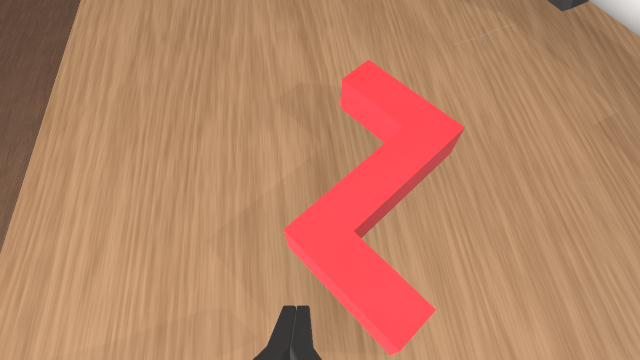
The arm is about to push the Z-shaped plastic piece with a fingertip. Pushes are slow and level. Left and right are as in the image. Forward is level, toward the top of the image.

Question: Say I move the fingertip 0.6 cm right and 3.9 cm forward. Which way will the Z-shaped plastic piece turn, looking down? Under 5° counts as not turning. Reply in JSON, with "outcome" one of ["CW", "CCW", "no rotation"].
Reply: {"outcome": "CW"}
